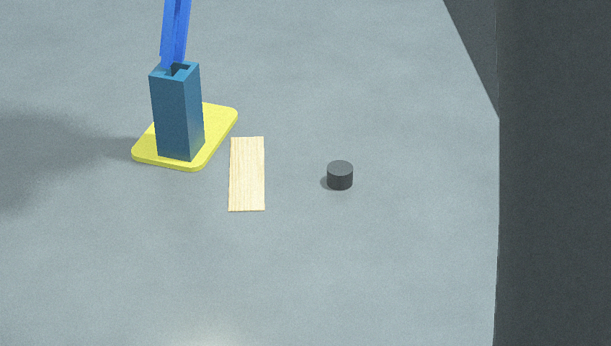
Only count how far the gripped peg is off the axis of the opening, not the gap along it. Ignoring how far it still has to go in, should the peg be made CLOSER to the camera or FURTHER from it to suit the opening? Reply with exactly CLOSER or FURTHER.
CLOSER
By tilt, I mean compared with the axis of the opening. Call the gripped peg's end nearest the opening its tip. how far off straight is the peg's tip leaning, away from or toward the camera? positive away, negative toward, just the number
+6°
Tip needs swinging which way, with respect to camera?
Toward the camera.
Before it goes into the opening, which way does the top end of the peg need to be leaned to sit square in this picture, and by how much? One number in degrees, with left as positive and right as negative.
10°
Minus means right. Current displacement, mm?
3 mm
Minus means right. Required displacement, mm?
-3 mm
